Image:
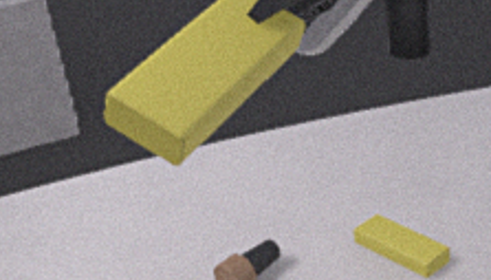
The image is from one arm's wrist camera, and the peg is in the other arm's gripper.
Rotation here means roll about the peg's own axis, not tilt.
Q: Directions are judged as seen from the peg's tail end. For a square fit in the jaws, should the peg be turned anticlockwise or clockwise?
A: anticlockwise
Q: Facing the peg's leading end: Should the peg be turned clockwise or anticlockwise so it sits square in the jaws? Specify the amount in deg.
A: clockwise, 15 degrees
